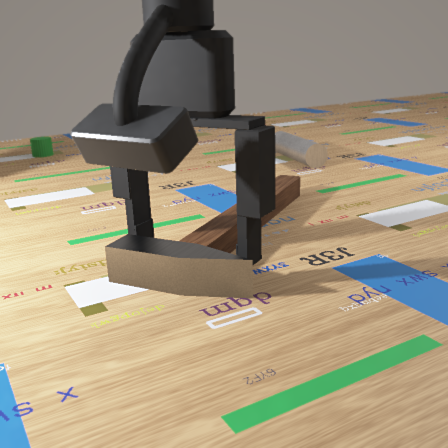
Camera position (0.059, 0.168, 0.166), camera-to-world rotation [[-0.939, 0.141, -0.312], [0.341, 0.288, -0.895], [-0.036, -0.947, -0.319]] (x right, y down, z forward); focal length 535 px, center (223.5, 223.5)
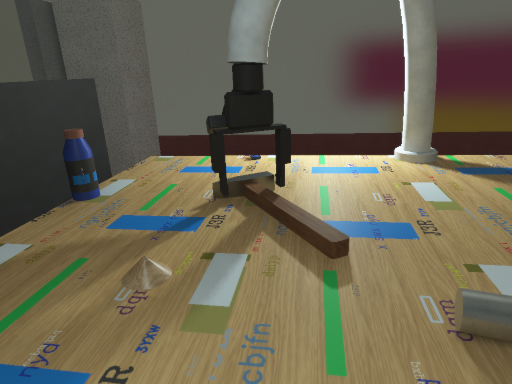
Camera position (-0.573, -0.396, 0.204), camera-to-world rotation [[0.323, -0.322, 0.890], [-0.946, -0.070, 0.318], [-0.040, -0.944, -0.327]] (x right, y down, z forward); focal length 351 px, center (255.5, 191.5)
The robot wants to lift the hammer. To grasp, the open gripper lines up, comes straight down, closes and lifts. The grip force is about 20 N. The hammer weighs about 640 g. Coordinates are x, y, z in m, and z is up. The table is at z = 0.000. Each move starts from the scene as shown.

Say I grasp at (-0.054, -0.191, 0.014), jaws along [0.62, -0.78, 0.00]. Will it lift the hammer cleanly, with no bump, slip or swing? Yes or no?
Yes

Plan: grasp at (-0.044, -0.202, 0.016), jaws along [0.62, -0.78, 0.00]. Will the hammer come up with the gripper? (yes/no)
yes

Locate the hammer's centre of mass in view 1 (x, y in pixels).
(181, 257)

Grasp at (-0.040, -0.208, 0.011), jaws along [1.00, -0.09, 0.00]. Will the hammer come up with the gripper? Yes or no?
No

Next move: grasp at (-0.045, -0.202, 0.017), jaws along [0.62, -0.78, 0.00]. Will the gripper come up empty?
No.

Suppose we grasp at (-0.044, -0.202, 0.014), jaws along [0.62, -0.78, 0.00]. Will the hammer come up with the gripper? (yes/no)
yes
